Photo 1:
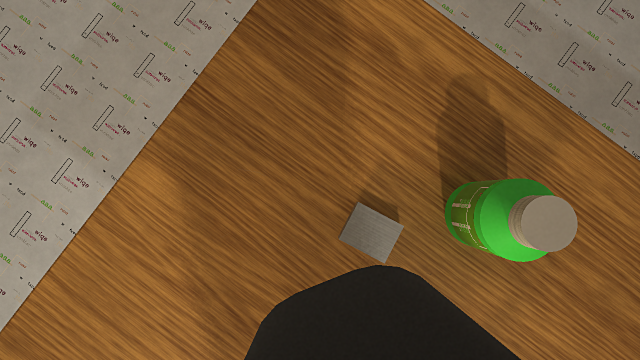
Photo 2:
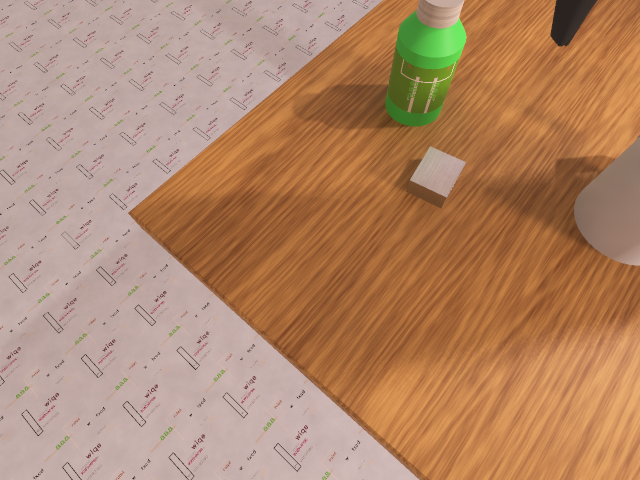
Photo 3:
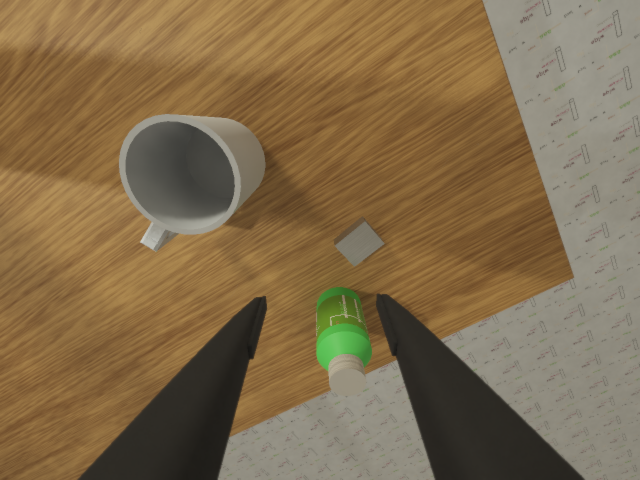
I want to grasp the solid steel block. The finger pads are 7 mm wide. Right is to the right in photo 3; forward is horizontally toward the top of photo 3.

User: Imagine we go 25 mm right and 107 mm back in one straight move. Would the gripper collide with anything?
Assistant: No
